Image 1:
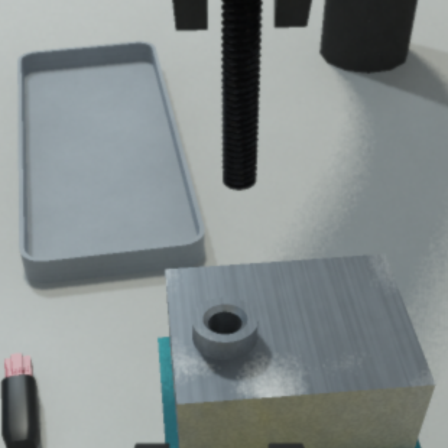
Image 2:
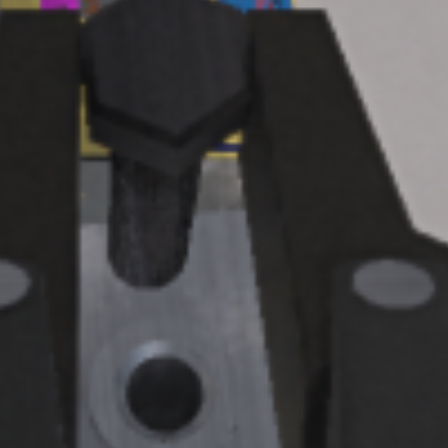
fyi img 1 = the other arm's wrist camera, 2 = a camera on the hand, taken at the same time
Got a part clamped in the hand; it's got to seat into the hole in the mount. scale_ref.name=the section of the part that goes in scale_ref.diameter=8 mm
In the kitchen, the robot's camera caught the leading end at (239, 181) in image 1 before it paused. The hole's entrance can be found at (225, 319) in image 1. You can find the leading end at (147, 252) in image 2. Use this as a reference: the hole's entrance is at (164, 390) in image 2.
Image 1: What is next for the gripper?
Shift the part 2.8 mm left and 3.1 mm to the far side. Then push it straight in.
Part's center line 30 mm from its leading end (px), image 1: (241, 43)
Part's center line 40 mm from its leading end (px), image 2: (162, 95)
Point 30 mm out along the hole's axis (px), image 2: (172, 322)
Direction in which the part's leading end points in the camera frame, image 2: [0.00, 0.44, 0.90]
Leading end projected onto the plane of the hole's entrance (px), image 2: (141, 364)
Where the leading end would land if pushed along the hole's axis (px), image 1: (235, 326)
